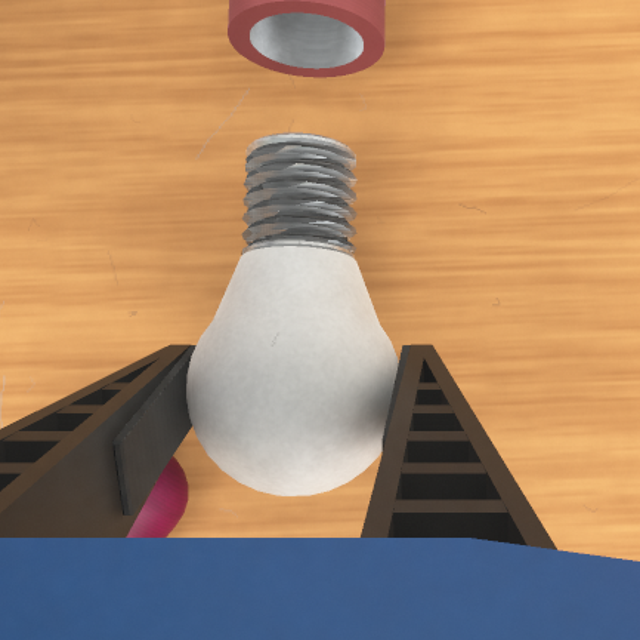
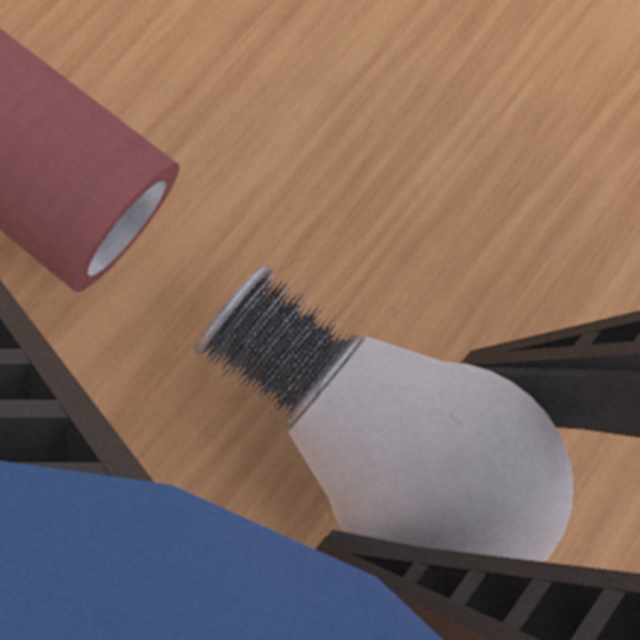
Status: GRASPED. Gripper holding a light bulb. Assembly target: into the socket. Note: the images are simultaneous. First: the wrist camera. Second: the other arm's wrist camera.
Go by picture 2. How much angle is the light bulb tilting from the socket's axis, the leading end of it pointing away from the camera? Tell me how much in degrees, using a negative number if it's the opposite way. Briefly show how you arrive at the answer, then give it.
Leading end at (228, 306)
50 mm back along its center line: (535, 549)
If it were straight, that would be at (536, 550)
The difference has a component of 1.1 px away from the camera
At about 1.54 px/mm, that's 1.1 / 1.54 = 0.7 mm
Its back end leans asin(0.7 / 50) = 1° that way, so its leading end points towards the camera
Answer: -1
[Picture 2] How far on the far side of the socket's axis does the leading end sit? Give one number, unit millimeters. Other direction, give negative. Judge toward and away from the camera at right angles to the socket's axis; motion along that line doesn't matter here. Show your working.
Picture 2: leading end at (228, 306), socket at (127, 228)
Picture 1: leading end at (301, 152), socket at (307, 42)
Let g be the gap along the axis, d the offset away from picture 2's camera, and s the offset downward in picture 2
s ≈ -0.3 mm
In picture 2 it looks 17.9 mm out along the axis: 0.98 g + 0.18 d = 17.9
In picture 1 it looks -0.3 mm across the axis (right is positive): 0.61 d - 0.79 s = -0.3
Solving: g = 18.4 mm, d = -0.9 mm
Answer: -0.9
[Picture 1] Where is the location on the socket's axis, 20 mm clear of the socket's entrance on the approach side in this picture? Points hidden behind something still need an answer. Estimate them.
(303, 164)
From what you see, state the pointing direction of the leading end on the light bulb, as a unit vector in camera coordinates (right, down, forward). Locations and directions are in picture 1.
[-0.01, -0.99, 0.16]
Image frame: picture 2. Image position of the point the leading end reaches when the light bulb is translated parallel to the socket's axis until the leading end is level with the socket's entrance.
(127, 226)
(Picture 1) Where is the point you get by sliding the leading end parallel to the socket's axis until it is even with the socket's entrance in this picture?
(305, 39)
